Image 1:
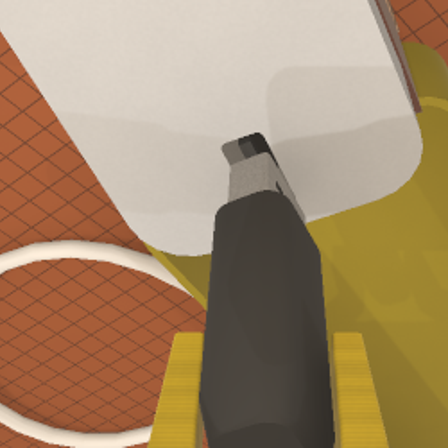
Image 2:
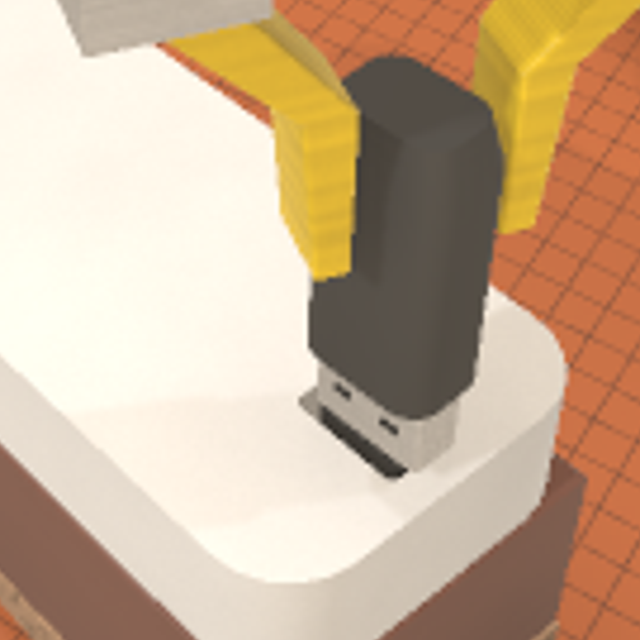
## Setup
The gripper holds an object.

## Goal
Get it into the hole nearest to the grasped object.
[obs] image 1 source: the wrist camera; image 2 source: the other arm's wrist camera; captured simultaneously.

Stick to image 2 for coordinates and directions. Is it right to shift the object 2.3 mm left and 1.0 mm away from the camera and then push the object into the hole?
Not yet. Roll the object 2° clockwise, as seen from its tail end. Then make that move, and slide it straight in.

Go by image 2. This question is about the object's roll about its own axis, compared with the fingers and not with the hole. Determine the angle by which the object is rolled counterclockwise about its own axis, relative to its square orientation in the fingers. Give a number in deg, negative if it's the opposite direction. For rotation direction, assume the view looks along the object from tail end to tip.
25

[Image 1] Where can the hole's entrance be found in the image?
(259, 174)

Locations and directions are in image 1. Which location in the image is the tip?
(268, 192)

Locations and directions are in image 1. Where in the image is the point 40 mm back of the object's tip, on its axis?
(268, 394)

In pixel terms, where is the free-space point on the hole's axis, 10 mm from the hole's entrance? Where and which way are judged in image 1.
(258, 212)

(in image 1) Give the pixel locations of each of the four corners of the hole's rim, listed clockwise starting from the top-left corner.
(218, 145), (261, 130), (298, 202), (257, 215)

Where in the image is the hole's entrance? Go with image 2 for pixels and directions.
(364, 424)

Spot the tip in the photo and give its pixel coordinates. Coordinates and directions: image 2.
(384, 420)

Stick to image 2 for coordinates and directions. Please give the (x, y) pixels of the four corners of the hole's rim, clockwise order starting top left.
(293, 401), (339, 369), (438, 448), (392, 483)

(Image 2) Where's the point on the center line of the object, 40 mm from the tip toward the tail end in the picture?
(407, 172)

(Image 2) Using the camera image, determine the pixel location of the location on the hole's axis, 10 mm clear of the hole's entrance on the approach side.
(369, 369)

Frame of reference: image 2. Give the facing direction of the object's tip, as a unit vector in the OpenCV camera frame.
[0.04, 0.73, 0.68]

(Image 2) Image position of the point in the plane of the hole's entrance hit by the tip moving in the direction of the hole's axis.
(383, 433)

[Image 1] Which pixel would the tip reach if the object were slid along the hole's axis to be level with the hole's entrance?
(268, 183)

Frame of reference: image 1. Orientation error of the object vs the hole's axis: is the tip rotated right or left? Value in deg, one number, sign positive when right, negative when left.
0
